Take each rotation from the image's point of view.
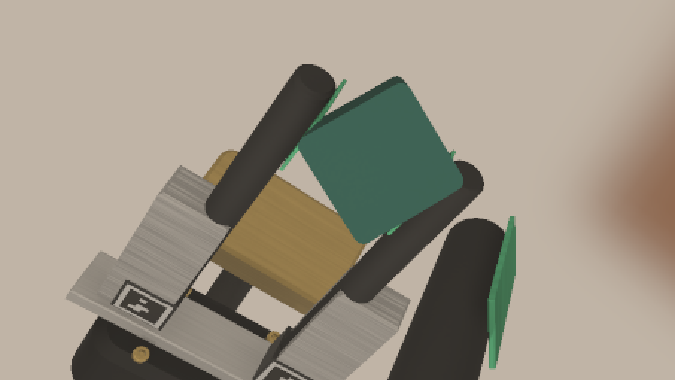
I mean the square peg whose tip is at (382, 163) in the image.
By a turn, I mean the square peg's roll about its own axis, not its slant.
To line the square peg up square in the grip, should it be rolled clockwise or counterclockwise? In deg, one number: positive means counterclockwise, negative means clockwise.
25.9
